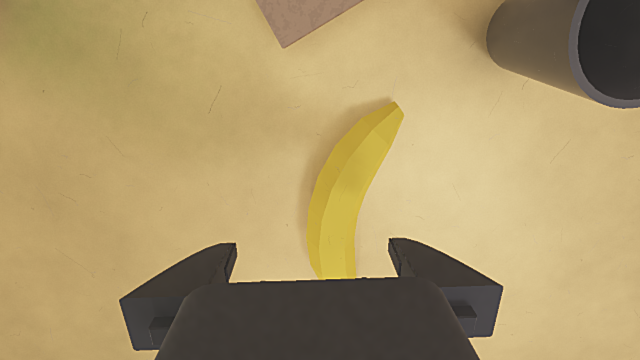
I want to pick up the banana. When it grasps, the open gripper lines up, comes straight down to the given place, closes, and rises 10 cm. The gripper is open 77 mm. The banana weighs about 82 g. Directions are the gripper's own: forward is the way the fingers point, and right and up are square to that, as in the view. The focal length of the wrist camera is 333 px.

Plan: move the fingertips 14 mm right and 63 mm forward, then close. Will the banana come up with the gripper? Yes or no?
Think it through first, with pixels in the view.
Open fingertips: (275, 196) and (387, 193)
Their height above the table: 6 mm
Way in: clear.
The fingers overlap it by 23 mm from their tips.
Width at the pads: 36 mm
Once gripped, the pads press on it about 15° from head-on.
Weight: about 82 g
Center of mass: (342, 212), 11 mm horizontally from the middle of where it's gripped
The pads can hold that.
Answer: Yes

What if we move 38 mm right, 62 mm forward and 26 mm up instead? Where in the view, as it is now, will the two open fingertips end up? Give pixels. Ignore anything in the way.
(309, 160) and (426, 157)

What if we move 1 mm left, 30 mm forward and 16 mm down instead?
(248, 244) and (374, 240)
